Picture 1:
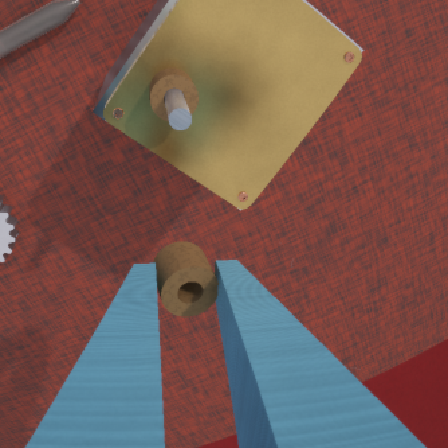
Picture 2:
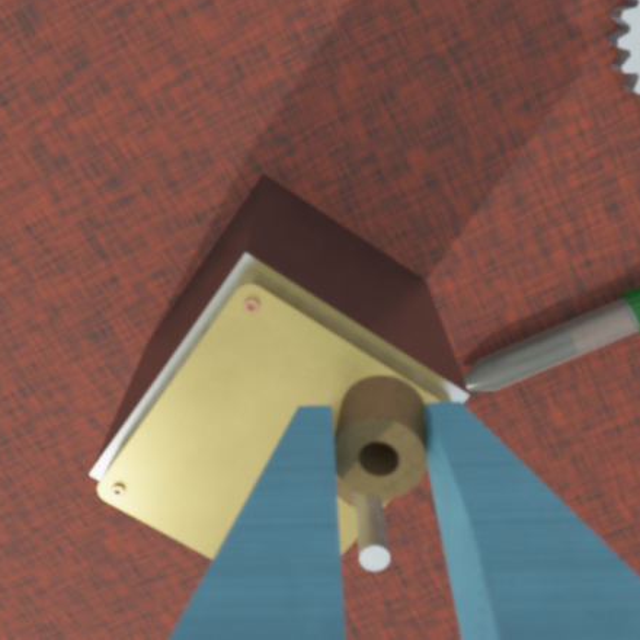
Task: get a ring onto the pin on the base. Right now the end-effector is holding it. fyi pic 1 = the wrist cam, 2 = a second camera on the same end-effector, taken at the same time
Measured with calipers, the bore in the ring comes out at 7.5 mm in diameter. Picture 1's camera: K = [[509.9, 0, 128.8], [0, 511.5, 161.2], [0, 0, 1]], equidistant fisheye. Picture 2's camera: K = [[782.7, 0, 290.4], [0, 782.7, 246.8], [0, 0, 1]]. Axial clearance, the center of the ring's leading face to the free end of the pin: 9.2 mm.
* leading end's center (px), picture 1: (179, 265)
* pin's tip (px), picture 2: (374, 558)
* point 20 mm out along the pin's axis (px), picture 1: (186, 139)
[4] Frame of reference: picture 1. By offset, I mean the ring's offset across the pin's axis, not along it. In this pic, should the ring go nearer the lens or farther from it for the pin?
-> Nearer
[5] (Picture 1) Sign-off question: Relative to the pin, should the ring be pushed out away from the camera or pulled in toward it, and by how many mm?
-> In toward the camera, 43.3 mm
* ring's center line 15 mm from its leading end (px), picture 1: (189, 290)
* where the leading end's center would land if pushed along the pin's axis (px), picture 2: (379, 389)
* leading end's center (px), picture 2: (383, 412)
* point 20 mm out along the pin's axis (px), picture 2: (382, 627)
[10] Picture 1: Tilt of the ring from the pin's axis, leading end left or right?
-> left
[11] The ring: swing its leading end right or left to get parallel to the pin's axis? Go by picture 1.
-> right
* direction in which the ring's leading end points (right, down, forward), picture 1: [-0.12, -0.32, 0.94]
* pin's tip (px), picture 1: (180, 119)
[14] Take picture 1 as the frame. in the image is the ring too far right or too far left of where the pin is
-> too far left
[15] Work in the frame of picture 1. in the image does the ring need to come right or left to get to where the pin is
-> right
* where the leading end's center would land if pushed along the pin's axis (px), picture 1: (177, 250)
